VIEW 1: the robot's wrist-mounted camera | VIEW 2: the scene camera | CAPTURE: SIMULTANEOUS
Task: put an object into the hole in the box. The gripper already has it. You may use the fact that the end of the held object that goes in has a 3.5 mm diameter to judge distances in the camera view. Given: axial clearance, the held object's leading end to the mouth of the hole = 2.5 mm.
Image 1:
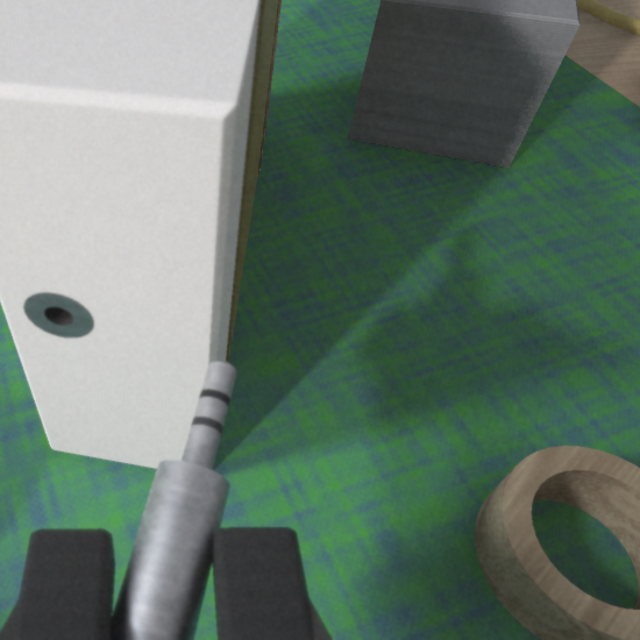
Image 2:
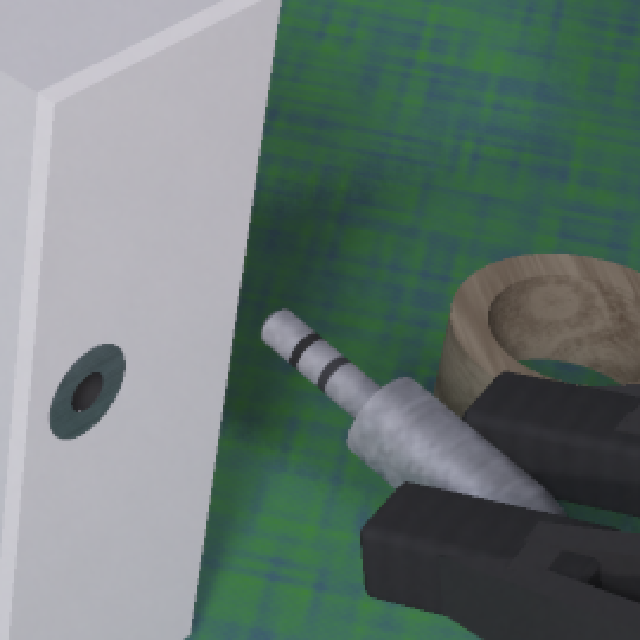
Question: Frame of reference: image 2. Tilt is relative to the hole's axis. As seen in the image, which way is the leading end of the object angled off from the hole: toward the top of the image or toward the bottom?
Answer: top

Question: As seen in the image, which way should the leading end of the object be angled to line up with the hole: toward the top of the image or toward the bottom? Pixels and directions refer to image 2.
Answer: bottom

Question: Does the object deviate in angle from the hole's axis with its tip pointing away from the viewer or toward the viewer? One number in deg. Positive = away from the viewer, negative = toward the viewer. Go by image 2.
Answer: 0.2

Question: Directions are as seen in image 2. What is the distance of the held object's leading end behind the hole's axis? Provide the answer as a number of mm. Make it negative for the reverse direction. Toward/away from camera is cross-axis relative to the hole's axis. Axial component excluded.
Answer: 16.4

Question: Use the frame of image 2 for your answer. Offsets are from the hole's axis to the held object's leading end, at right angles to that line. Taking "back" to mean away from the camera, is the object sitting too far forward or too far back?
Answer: too far back
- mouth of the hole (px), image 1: [58, 316]
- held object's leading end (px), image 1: [223, 365]
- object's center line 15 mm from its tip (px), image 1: [191, 485]
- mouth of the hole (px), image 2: [87, 391]
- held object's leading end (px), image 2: [272, 322]
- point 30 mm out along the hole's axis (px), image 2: [363, 574]
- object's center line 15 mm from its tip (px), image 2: [390, 422]
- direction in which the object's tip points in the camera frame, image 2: [-0.62, -0.60, 0.51]
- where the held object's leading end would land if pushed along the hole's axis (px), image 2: [251, 309]
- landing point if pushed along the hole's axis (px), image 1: [226, 348]

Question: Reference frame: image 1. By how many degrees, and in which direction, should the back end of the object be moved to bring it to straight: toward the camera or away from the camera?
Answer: 6.3°, toward the camera

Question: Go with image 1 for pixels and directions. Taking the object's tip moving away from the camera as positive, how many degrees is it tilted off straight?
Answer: -6.3°

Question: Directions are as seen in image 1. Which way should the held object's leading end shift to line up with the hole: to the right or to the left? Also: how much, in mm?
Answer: 21.1 mm left

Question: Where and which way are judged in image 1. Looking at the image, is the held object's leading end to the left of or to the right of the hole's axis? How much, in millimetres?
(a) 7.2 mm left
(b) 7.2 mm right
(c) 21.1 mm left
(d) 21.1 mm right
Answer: d
